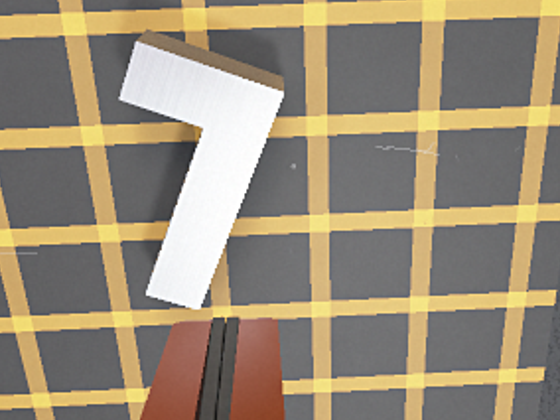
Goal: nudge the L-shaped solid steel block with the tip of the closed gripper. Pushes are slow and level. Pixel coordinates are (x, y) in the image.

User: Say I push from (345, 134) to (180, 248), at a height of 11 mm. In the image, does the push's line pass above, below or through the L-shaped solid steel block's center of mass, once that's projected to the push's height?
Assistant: Below it

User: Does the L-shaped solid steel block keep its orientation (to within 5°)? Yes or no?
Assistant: No
